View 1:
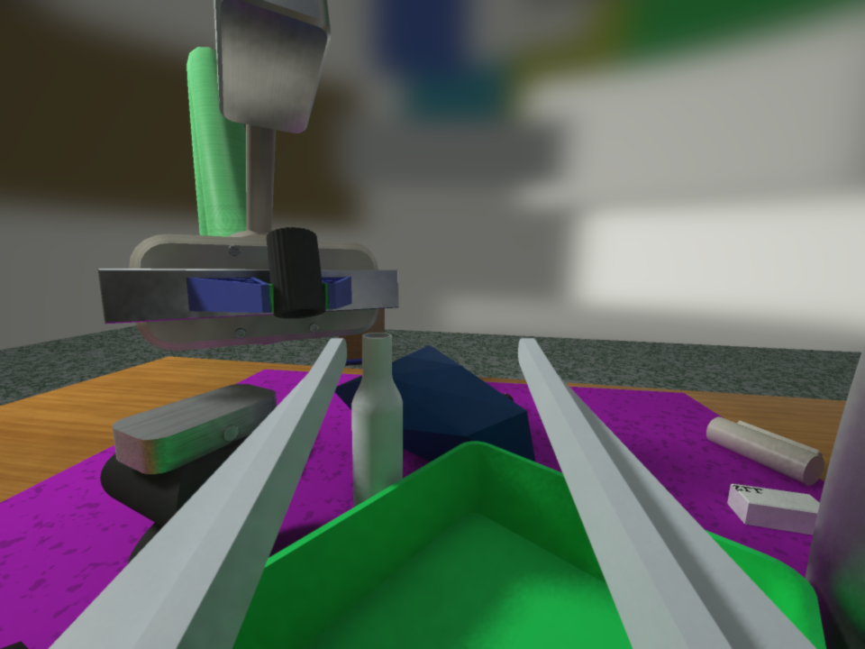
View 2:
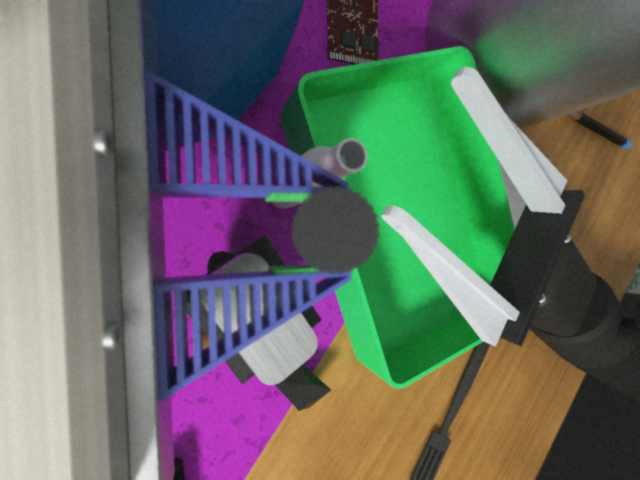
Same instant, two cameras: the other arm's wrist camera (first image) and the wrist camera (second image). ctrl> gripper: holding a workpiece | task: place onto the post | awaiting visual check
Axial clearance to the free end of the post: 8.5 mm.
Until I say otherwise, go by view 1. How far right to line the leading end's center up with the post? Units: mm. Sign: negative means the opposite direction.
28.0
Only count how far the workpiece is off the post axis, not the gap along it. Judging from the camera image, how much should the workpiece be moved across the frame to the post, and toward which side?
28.0 mm toward the right
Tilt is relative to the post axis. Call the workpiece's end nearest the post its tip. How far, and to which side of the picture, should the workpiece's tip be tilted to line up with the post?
5° to the left
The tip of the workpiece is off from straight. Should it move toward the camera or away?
away
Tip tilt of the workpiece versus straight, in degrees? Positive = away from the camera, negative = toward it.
-20°
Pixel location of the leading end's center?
(300, 313)
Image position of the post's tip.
(377, 335)
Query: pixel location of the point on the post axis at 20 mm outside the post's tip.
(376, 283)
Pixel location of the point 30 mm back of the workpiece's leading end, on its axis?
(292, 237)
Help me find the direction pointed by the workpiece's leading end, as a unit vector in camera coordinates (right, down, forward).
[0.16, 0.98, -0.15]
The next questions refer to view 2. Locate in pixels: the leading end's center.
(332, 232)
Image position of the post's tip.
(352, 155)
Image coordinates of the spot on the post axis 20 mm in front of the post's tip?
(384, 138)
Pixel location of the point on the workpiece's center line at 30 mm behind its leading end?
(335, 230)
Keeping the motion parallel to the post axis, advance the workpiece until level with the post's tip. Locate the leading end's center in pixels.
(322, 232)
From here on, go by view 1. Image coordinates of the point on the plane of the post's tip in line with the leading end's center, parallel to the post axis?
(301, 335)
